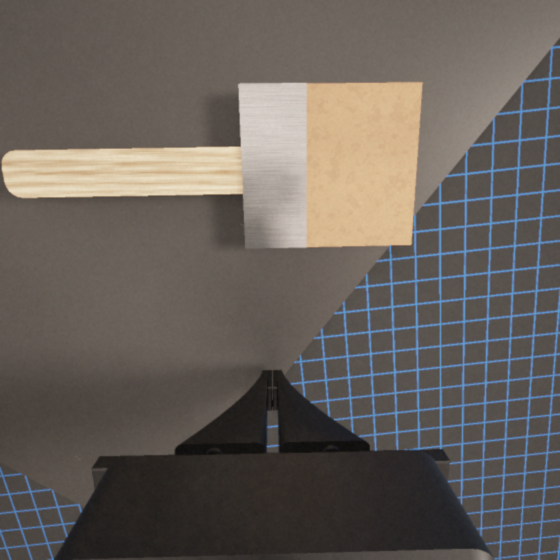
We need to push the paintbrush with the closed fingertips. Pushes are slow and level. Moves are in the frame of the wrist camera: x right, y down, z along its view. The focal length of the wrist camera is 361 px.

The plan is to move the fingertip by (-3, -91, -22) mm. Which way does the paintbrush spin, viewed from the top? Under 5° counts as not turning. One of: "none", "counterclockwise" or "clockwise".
none

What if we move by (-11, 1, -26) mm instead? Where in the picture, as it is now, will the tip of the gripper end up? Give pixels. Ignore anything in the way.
(245, 399)
